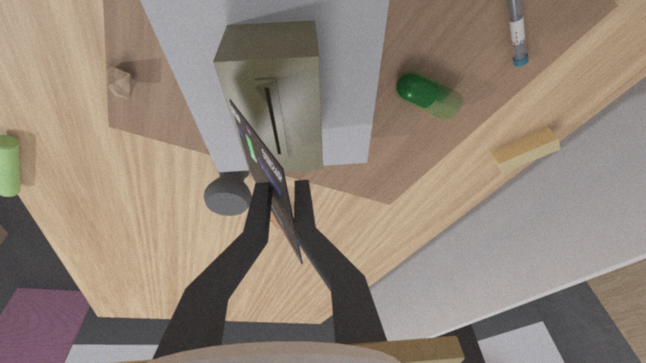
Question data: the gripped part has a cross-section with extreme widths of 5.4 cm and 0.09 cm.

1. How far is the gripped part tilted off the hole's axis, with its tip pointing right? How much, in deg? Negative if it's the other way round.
-19

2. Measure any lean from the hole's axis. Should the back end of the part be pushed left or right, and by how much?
Left, 19°

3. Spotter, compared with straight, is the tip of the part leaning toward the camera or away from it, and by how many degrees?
Away from the camera, 21°

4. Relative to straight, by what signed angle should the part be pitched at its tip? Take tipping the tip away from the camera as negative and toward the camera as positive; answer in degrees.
+21°

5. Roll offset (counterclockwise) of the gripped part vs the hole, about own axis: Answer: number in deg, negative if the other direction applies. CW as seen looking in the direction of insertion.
0

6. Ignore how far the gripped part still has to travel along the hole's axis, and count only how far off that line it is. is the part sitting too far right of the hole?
no

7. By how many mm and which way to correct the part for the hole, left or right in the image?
18.9 mm right

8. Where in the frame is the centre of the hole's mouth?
(273, 124)

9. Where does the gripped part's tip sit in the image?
(241, 140)

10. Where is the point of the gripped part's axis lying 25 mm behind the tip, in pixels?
(252, 157)

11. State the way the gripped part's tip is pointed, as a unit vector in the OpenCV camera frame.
[-0.46, -0.49, 0.74]

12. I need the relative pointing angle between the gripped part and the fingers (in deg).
26

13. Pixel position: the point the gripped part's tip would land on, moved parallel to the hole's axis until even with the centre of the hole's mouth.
(244, 125)

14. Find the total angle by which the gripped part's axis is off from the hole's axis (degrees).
28
